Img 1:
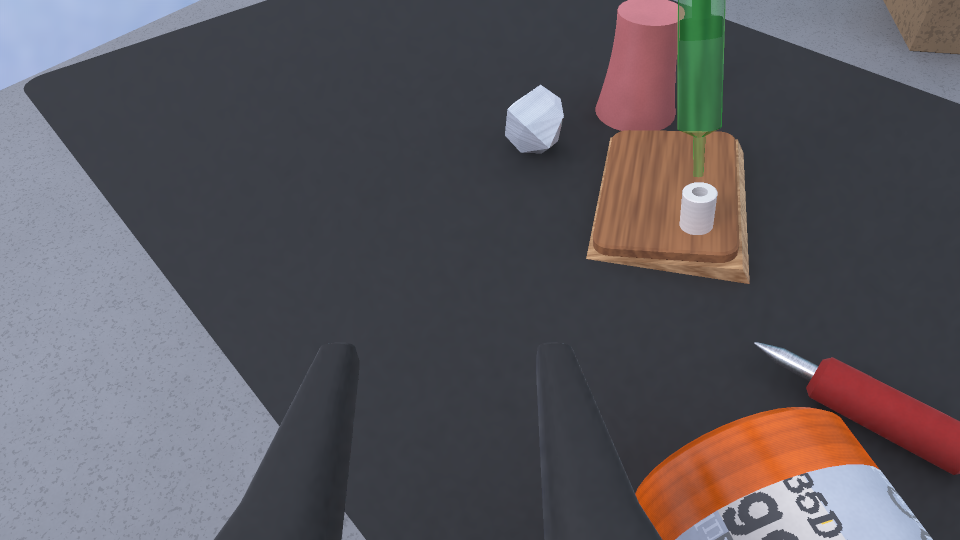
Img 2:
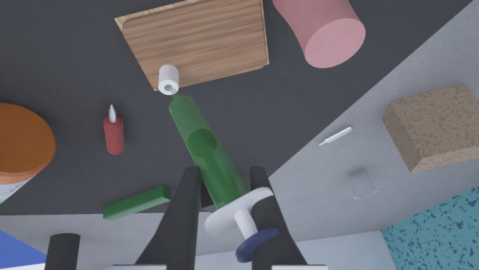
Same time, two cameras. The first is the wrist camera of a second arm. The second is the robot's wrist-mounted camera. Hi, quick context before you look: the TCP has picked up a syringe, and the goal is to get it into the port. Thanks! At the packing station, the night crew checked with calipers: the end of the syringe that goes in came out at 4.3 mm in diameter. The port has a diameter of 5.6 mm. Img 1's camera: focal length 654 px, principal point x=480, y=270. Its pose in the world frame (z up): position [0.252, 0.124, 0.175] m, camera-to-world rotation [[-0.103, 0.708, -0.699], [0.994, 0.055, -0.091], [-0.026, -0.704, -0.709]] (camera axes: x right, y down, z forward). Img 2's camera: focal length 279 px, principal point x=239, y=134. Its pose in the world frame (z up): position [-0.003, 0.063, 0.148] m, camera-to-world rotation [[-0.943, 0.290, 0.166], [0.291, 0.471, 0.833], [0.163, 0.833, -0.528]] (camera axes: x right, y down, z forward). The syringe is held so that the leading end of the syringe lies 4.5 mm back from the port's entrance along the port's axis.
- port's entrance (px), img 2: x=168, y=88
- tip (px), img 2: x=173, y=90
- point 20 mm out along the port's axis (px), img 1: x=705, y=144
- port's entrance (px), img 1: x=699, y=191

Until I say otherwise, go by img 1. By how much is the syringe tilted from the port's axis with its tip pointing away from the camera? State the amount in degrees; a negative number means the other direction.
-18
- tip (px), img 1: x=698, y=175
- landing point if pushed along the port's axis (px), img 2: x=173, y=85
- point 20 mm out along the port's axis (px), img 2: x=168, y=111
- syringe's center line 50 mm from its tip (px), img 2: x=201, y=142
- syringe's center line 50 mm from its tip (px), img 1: x=701, y=29

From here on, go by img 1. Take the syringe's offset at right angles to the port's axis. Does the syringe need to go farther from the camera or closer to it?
Closer to the camera, by 3.3 mm.
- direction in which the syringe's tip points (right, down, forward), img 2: [-0.44, -0.61, 0.66]
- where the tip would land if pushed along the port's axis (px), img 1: x=697, y=185

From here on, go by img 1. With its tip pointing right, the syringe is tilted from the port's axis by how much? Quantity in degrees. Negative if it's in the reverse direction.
5

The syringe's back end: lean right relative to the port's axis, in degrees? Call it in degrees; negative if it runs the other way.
-5

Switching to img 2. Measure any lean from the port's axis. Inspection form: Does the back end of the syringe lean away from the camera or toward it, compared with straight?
The back end leans 11° toward the camera.

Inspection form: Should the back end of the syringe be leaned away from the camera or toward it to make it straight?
The back end should be leaned 11° away from the camera.
